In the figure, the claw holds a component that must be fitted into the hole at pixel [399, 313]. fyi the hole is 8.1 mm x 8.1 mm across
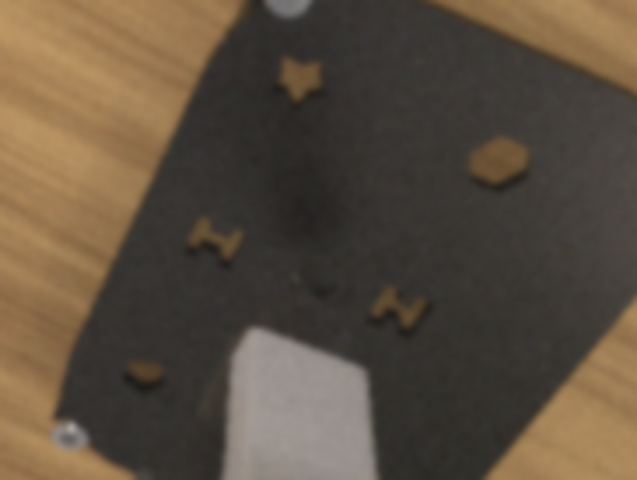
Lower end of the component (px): (317, 292)
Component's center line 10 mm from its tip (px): (303, 327)
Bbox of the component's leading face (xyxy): [281, 261, 353, 322]
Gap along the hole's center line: 7.3 mm
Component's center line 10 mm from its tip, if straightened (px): (317, 339)
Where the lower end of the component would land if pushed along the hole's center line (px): (316, 260)
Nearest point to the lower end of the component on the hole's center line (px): (402, 346)
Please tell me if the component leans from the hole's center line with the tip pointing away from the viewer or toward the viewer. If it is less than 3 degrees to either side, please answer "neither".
Away
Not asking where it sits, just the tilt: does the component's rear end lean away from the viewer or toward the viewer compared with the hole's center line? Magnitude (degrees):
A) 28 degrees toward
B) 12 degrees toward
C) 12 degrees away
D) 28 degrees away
B
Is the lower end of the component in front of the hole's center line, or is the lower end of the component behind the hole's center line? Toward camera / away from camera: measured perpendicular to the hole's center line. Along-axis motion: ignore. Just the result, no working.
In front
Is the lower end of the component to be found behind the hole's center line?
No
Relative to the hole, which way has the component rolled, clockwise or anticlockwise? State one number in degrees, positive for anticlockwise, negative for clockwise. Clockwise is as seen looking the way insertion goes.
-2
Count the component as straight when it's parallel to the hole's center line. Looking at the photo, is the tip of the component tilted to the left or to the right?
To the right.
